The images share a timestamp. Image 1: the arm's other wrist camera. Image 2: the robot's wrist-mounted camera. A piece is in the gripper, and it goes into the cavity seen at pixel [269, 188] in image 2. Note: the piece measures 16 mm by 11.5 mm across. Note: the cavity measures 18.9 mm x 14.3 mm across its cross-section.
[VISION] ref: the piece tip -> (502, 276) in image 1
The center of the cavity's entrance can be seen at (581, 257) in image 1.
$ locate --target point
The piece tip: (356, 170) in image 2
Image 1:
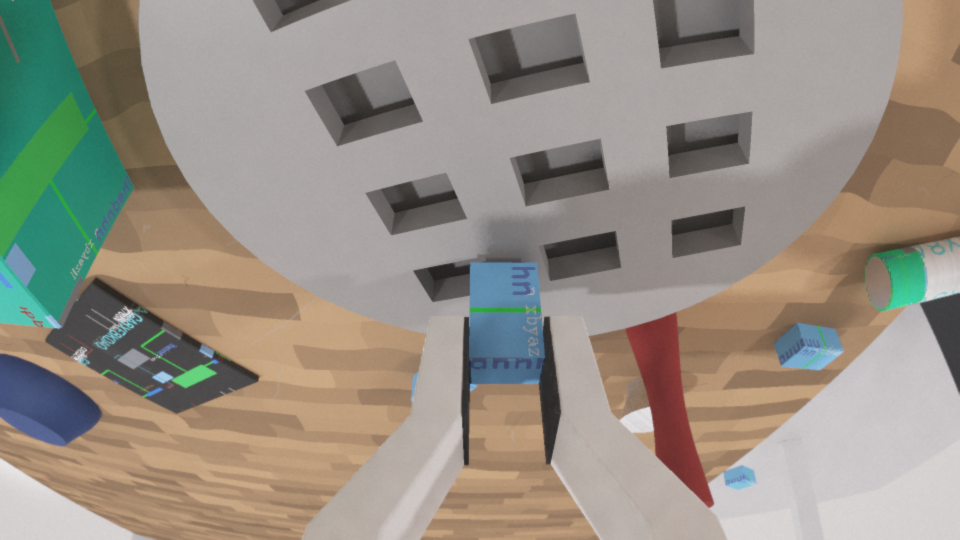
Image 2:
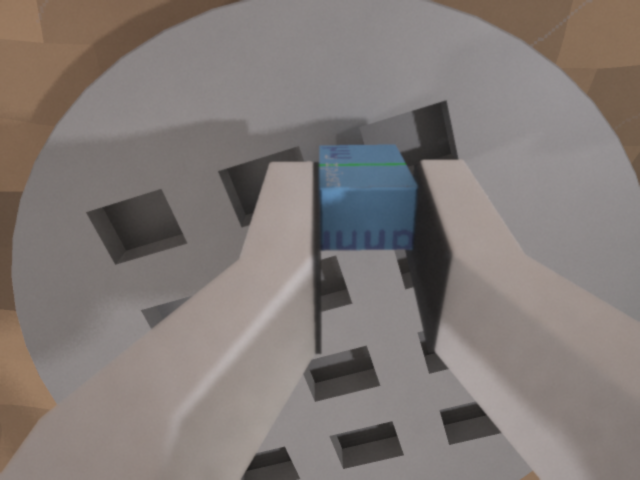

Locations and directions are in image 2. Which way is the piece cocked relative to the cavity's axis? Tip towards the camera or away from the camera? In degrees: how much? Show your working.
If it were straight, the piece would be seen about 18° from end-on
It's seen about 18° from end-on
Its back end leans 18 - 18 = 0°
Final answer: 0°
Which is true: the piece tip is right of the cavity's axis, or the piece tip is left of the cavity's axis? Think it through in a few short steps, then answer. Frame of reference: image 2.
Tip at (356, 170), cavity at (269, 188)
Gap along the axis ≈ 2.3 mm
Pushed straight in, it lands at (356, 167)
Its miss has a component of 86.1 px right
Scale that way ≈ 4.5 px/mm
Offset = 86.1 / 4.5 = 19.1 mm
Final answer: Right
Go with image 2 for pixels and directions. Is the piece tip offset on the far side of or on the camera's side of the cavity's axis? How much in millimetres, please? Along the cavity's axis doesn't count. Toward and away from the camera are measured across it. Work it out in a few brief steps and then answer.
Image 2: tip at (356, 170), cavity at (269, 188)
Image 1: tip at (502, 276), cavity at (581, 257)
Let g be the gap along the axis, d the offset away from image 2's camera, and s the offset to the right in image 2
s ≈ 19.2 mm
In image 2 it looks -8.6 mm out along the axis: 0.35 g + 0.91 d - 0.23 s = -8.6
In image 1 it looks 1.6 mm out along the axis: 0.77 g - 0.61 d - 0.19 s = 1.6
Solving: g = 2.4 mm, d = -5.5 mm
Final answer: Camera's side, 5.5 mm
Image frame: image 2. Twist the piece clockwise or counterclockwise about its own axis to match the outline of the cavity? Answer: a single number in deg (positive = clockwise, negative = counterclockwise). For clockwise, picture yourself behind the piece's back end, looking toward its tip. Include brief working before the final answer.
Across its tip, its midline runs from (319, 171) to (393, 170)
Matched to the cavity, that would run from (321, 181) to (392, 159)
So it's rolled about 17° clockwise
Final answer: -17
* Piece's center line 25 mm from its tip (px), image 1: (505, 364)
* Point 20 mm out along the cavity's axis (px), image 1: (591, 324)
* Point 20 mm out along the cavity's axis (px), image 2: (259, 224)
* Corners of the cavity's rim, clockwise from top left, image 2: (217, 171), (298, 145), (318, 204), (241, 227)
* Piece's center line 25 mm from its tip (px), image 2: (366, 215)
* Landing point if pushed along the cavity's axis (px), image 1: (502, 268)
